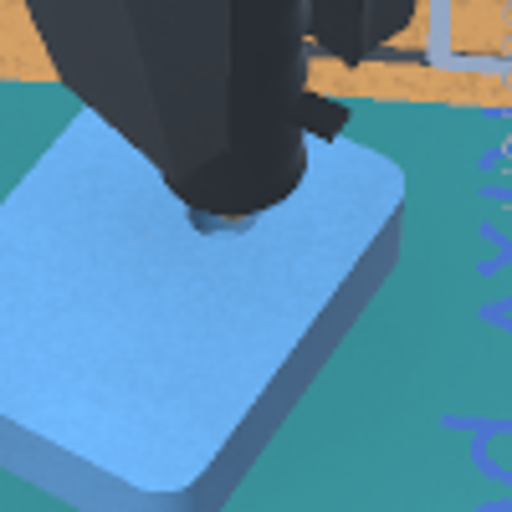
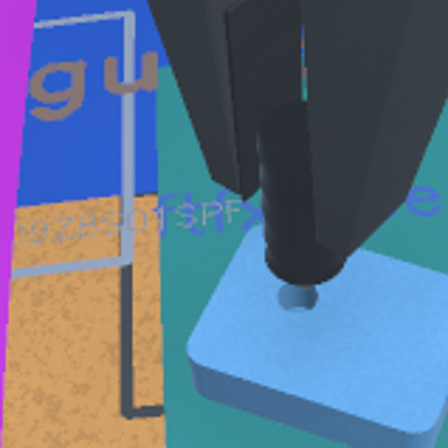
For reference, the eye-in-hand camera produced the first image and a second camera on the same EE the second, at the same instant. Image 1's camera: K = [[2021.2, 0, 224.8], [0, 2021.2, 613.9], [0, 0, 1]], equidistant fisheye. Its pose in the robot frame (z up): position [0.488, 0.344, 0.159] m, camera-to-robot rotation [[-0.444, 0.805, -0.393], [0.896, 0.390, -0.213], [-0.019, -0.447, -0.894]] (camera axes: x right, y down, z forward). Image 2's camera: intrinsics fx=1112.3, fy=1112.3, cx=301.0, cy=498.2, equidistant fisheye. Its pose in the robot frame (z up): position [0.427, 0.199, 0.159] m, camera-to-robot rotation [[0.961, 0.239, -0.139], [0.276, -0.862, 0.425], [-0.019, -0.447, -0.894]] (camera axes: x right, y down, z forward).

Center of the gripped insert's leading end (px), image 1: [234, 210]
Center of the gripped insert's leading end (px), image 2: [306, 282]
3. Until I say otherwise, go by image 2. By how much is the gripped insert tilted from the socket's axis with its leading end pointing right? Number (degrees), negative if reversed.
0.0
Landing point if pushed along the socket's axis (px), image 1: [234, 224]
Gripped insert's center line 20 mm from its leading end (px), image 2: [304, 192]
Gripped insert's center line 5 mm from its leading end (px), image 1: [233, 172]
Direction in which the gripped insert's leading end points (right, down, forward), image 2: [0.02, 0.45, 0.89]
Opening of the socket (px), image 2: [297, 296]
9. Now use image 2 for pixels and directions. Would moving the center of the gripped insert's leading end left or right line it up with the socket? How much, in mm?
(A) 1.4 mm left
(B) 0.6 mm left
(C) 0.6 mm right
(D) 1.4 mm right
A
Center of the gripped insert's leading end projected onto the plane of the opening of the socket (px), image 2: [306, 290]
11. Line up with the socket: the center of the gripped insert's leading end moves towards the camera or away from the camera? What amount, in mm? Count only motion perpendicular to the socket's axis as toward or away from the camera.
1.2 mm towards
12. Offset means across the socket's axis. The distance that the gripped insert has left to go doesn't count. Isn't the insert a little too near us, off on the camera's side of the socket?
No
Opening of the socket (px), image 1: [223, 209]
